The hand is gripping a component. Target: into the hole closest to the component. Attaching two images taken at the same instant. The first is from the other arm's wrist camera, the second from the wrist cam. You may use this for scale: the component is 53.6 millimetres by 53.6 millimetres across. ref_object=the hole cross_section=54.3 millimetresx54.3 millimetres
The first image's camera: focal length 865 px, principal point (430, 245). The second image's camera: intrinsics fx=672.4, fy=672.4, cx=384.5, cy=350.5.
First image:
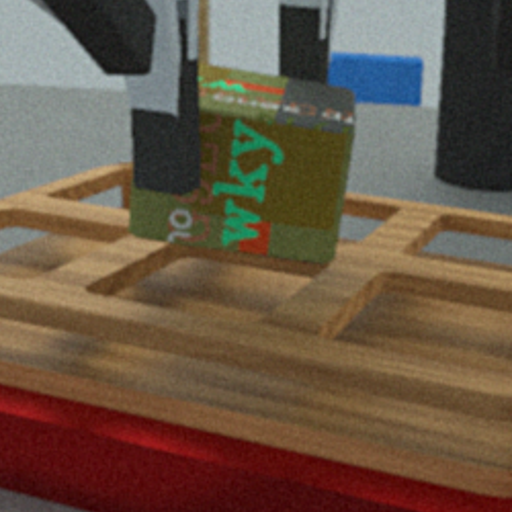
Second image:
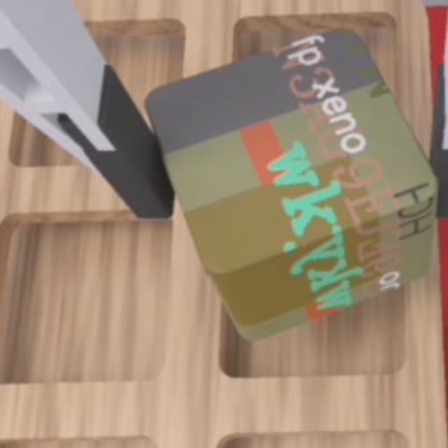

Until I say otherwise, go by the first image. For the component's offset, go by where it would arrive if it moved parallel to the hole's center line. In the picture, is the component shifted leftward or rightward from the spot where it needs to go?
It's shifted rightward.
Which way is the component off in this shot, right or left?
It's off to the right.
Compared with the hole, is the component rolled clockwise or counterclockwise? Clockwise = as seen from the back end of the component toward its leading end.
counterclockwise
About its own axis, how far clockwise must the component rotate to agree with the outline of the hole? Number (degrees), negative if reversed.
+22
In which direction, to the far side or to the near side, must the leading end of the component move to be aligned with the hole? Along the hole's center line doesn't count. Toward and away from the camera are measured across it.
far side
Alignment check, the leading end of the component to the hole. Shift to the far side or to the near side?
far side
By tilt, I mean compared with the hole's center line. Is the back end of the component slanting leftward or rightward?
It slants rightward.
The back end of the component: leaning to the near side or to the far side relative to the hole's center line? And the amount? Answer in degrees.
4° to the near side
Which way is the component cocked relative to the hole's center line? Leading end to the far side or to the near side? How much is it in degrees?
4° to the far side
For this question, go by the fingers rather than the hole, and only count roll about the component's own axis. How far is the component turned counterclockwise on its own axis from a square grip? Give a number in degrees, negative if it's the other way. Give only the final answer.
+24
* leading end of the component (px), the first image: (243, 217)
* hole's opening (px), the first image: (214, 275)
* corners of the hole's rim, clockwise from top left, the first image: (76, 290), (184, 236), (335, 261), (254, 325)
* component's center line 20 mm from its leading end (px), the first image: (251, 150)
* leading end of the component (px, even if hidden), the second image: (306, 228)
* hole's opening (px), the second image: (312, 287)
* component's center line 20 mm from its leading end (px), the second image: (296, 183)
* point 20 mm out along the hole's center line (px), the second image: (303, 261)
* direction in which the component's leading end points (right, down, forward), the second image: [0.02, 0.38, 0.93]
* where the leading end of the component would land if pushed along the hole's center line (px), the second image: (315, 256)
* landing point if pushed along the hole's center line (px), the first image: (243, 281)
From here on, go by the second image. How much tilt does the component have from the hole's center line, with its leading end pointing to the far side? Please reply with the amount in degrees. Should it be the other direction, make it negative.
-7
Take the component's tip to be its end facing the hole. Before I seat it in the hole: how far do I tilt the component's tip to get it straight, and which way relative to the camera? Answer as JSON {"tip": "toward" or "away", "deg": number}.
{"tip": "away", "deg": 7}
